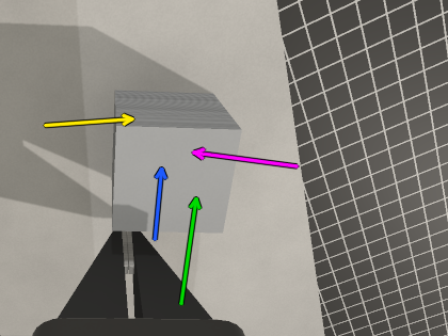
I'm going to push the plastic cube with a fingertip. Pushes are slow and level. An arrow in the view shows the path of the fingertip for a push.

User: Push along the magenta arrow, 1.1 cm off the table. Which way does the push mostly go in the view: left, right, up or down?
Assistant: left

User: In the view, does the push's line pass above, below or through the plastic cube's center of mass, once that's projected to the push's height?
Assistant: Through it

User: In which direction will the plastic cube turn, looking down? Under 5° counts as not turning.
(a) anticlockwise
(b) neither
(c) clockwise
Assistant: b
